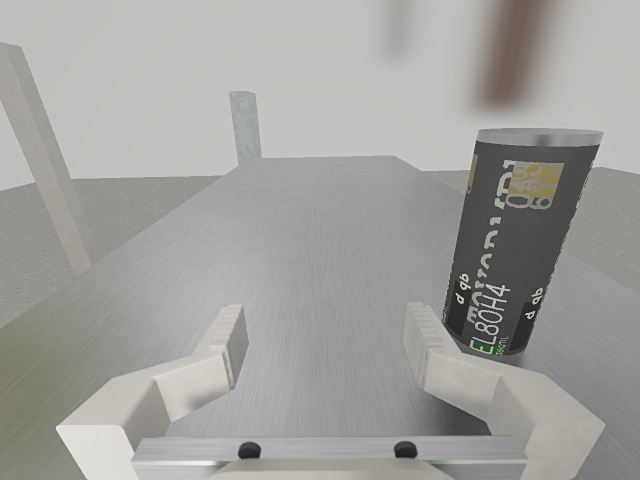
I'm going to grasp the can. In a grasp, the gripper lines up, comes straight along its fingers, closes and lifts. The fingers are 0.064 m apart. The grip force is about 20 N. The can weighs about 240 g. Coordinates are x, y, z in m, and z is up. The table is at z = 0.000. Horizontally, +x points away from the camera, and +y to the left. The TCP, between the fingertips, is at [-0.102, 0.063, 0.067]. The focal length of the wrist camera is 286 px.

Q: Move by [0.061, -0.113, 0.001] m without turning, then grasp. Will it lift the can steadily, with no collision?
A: Yes.
